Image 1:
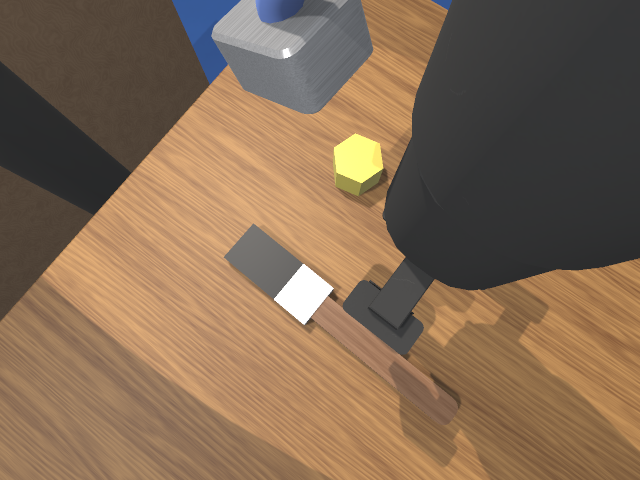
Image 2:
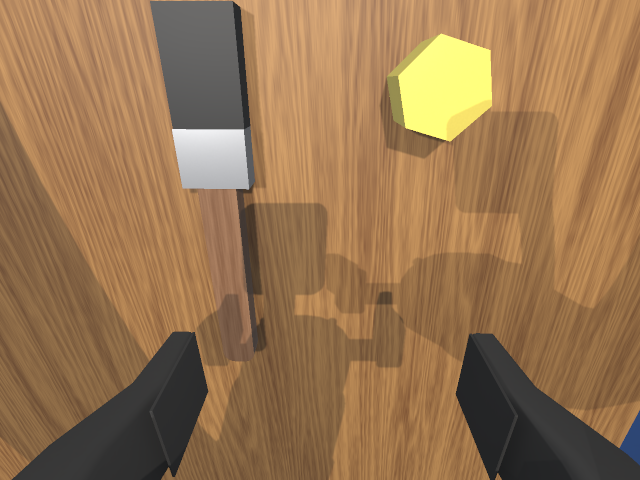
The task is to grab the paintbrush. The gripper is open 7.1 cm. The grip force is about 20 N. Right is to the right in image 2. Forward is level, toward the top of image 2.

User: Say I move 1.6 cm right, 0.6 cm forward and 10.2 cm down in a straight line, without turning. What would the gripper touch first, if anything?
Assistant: The table
